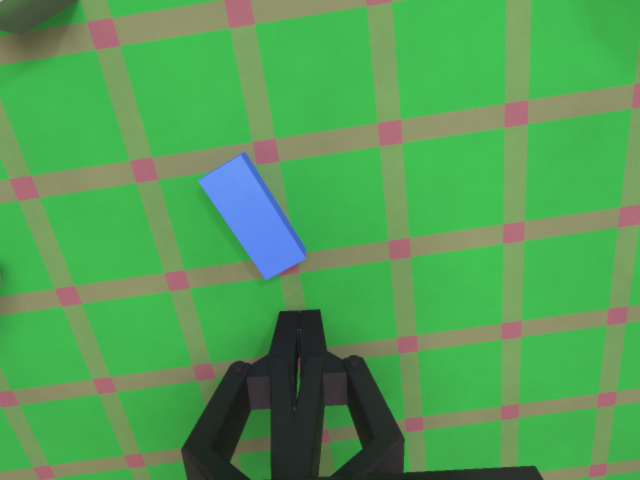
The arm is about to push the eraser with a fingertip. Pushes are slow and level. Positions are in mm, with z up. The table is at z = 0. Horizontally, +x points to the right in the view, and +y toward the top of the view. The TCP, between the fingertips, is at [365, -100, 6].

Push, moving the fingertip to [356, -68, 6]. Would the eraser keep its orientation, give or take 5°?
Yes

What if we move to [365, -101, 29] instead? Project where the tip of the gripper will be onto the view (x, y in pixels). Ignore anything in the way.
[299, 354]

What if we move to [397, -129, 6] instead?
[366, 373]

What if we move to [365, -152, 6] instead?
[302, 411]

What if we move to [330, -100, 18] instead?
[221, 339]
